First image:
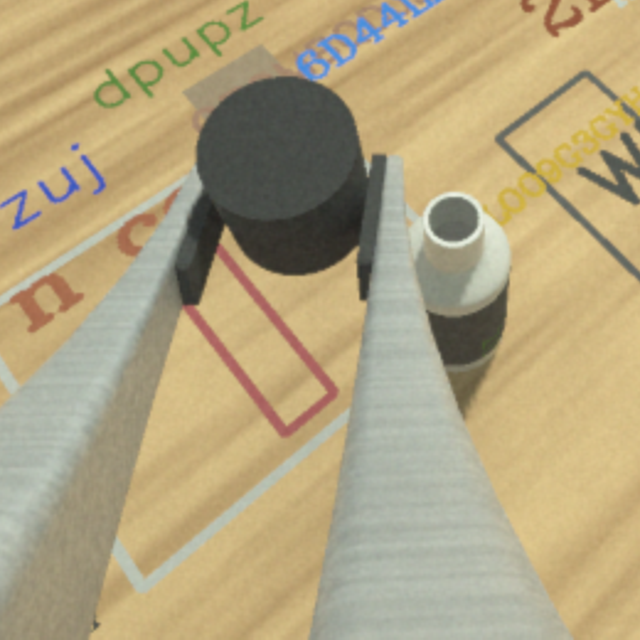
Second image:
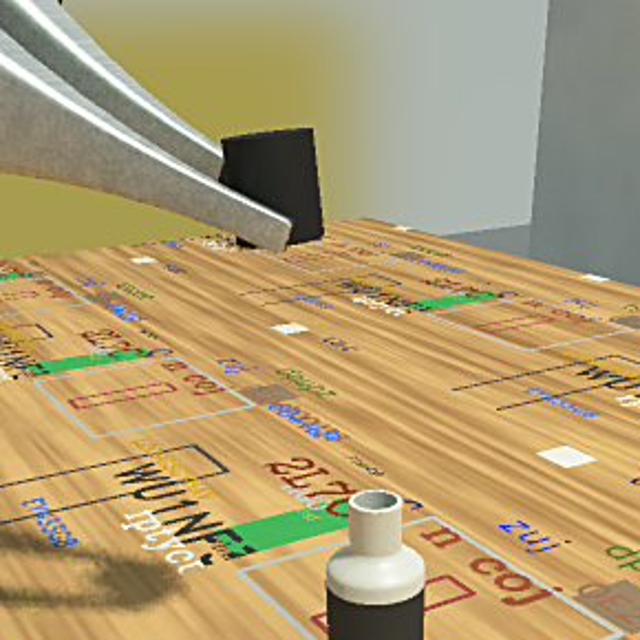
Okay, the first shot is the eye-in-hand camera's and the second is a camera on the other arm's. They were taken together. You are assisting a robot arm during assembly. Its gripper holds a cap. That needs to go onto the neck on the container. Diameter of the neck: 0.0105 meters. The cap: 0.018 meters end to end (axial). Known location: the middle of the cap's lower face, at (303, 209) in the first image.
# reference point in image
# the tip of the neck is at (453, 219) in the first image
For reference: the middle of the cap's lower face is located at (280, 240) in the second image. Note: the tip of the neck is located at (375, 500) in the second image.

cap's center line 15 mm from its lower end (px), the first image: (281, 155)
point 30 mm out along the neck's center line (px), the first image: (451, 124)
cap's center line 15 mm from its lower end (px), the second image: (269, 150)
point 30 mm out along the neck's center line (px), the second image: (375, 343)
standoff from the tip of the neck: 43.7 mm
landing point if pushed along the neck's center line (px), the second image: (292, 462)
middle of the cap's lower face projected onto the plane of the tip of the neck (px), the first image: (340, 340)
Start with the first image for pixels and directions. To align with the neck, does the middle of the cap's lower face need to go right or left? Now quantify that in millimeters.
right, 20.3 mm
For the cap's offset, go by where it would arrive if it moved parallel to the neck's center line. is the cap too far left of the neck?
yes
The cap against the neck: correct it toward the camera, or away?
away
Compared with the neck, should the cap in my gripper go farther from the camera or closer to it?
It should go farther from the camera.
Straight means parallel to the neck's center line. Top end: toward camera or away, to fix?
away
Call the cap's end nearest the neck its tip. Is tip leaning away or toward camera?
away
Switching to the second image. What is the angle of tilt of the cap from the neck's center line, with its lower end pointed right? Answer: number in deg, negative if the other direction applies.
5
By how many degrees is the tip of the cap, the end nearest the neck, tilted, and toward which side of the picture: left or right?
5° to the right
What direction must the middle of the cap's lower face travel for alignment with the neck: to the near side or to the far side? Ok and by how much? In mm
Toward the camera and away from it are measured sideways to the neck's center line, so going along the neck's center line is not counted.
near side, 20.8 mm
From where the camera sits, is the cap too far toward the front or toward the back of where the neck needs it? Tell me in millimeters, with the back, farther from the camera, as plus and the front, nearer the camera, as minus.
+20.8 mm
